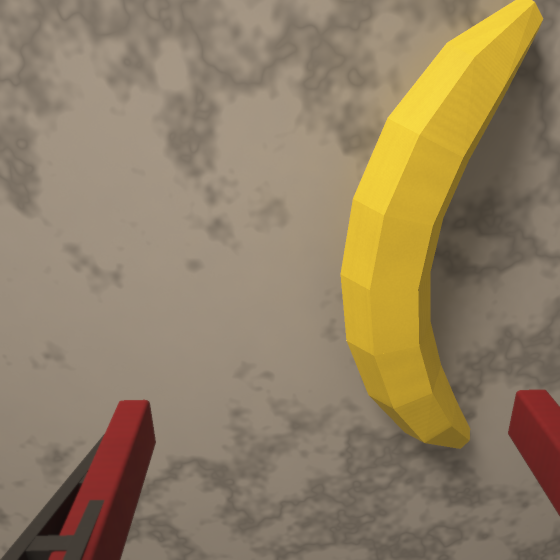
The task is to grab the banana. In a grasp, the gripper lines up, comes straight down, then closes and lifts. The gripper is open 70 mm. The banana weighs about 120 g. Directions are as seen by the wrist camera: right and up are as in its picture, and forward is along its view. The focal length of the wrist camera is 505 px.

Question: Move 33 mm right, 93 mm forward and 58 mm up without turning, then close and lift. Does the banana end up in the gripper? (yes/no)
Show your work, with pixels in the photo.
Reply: Open fingertips: [300, 198] and [484, 194]
Their height above the table: 12 mm
Way in: clear.
The fingers overlap it by 19 mm from their tips.
Width at the pads: 38 mm
Once gripped, the pads press on it about 10° from head-on.
Weight: about 120 g
Center of mass: [412, 271], 31 mm horizontally from the middle of where it's gripped
The pads can hold that.
Answer: yes

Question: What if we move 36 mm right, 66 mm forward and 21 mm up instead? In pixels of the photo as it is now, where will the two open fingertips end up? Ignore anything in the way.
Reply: [315, 300] and [529, 295]
